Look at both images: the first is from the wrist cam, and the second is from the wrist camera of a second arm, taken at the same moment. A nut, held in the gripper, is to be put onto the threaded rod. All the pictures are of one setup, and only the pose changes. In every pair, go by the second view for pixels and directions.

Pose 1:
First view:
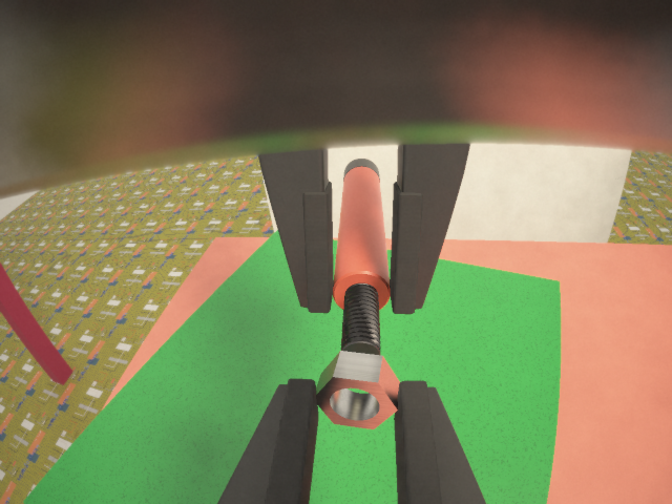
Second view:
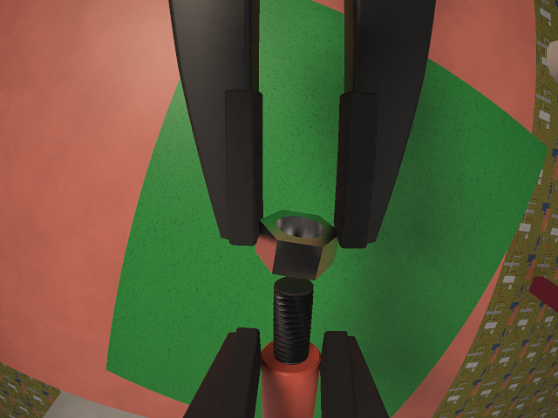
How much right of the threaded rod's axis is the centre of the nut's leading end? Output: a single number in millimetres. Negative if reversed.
-0.1
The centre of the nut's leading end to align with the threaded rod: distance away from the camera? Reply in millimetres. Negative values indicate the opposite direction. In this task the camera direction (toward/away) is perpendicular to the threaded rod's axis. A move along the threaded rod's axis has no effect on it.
-0.1
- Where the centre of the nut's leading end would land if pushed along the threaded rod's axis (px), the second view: x=293, y=284

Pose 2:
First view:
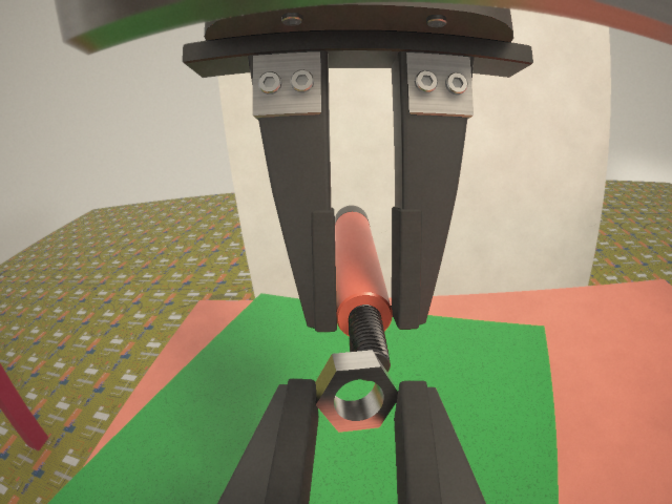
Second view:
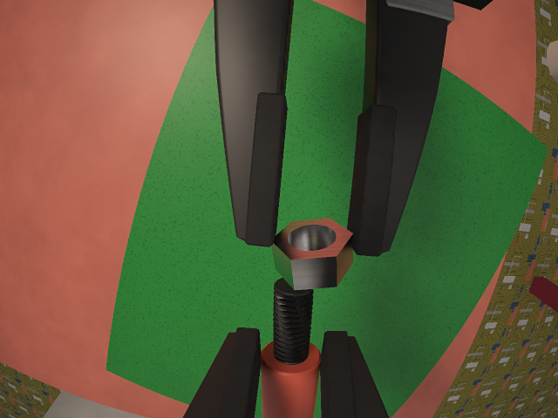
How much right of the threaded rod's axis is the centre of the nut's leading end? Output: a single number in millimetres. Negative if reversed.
4.7
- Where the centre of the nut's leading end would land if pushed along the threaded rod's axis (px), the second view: x=313, y=284

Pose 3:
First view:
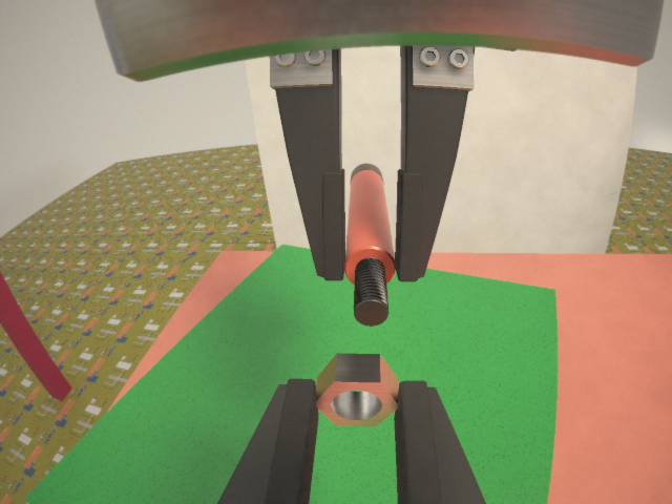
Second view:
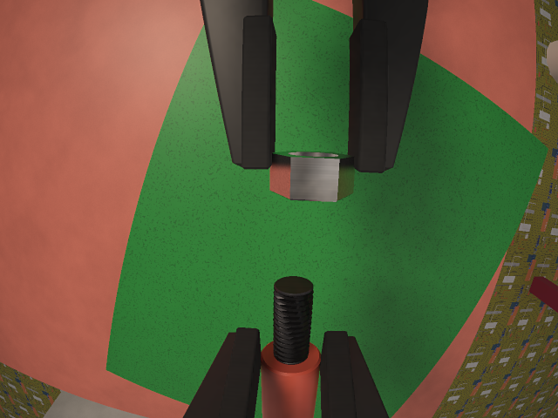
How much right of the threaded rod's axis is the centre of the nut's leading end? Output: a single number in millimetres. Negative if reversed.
3.3
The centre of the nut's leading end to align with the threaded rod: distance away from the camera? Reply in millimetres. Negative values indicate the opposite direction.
-0.4
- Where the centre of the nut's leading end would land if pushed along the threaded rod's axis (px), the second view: x=307, y=284

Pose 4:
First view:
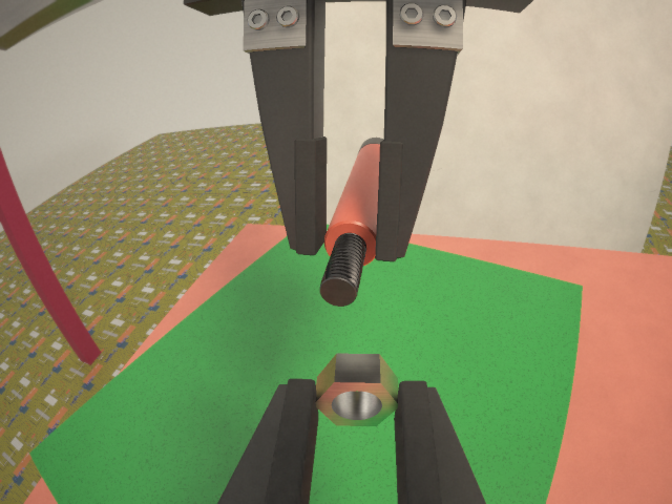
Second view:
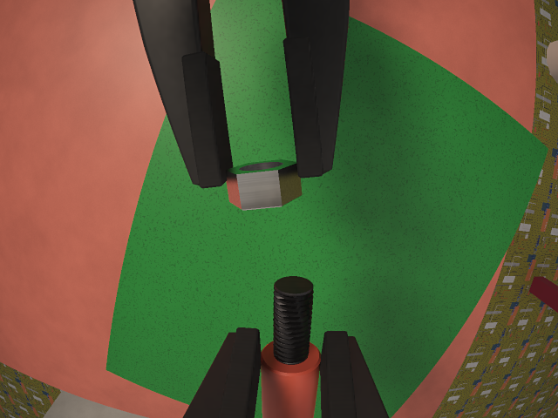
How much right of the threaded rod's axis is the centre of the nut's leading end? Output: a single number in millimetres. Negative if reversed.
-7.2
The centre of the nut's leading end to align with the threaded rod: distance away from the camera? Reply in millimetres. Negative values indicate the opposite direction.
-9.3
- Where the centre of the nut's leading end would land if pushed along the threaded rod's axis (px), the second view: x=265, y=267

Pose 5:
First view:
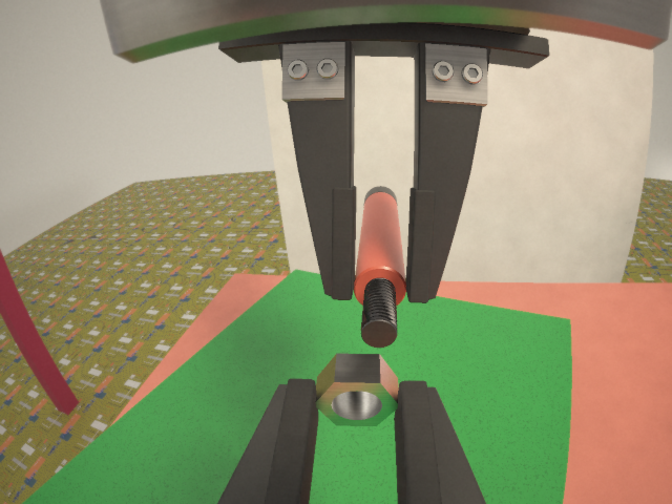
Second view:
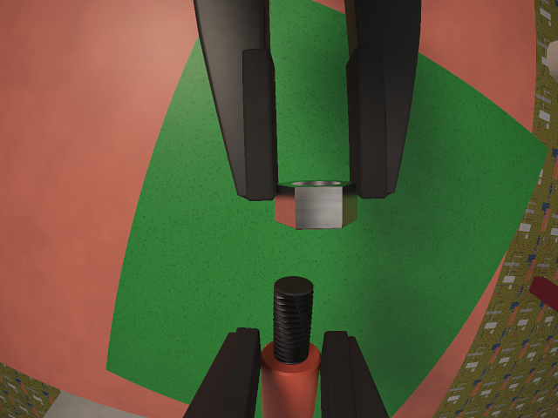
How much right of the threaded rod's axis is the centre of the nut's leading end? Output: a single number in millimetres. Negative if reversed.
4.6
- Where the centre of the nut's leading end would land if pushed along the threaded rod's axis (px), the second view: x=312, y=285

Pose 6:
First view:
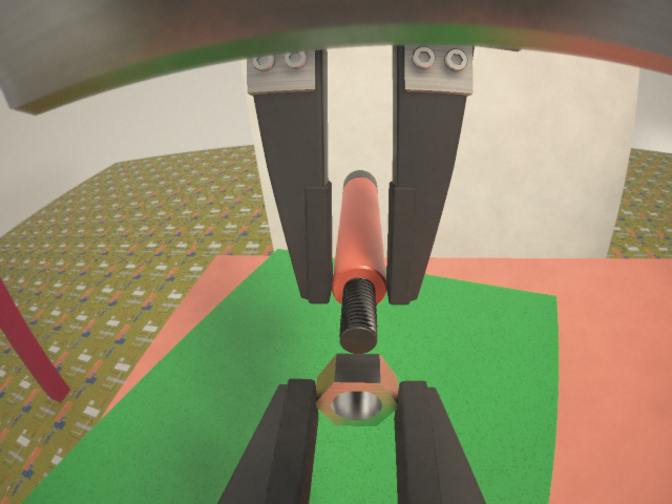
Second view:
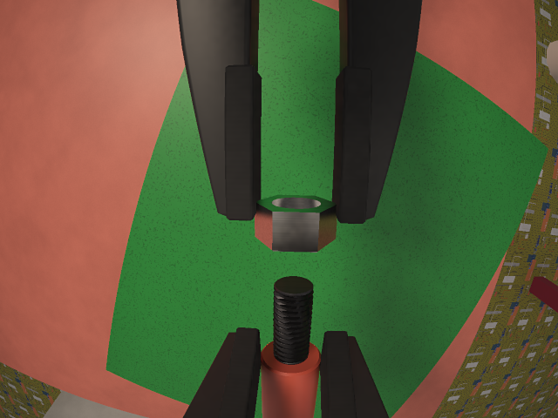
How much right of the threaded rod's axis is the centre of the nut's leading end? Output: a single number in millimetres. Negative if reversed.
0.0
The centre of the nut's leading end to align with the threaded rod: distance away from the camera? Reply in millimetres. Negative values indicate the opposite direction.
0.0
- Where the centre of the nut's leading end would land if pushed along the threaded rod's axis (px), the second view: x=293, y=284
